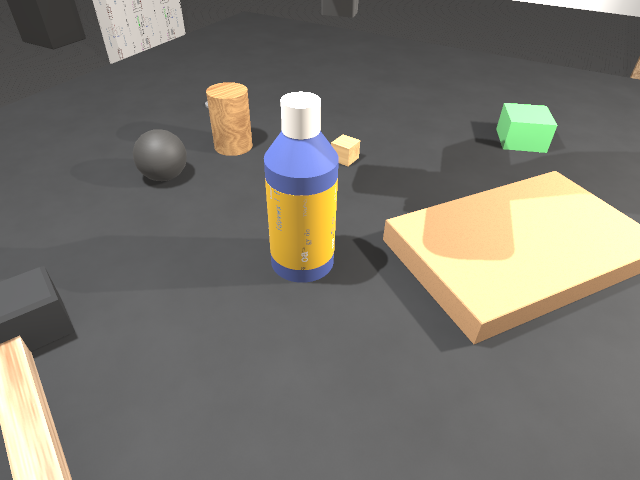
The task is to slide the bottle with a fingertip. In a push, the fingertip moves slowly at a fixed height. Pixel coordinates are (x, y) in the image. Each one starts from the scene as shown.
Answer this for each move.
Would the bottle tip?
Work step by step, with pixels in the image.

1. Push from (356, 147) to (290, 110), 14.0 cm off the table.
Center of mass: (301, 203)
The push is 14.0 cm up, and the edge of the base is 2.8 cm past the center of mass.
Tipping takes table friction over about 0.2, and most tables have more.
Answer: Yes.

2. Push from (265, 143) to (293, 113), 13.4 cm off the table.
Center of mass: (301, 203)
The push is 13.4 cm up, and the edge of the base is 2.8 cm past the center of mass.
Tipping takes table friction over about 0.2, and most tables have more.
Answer: Yes.
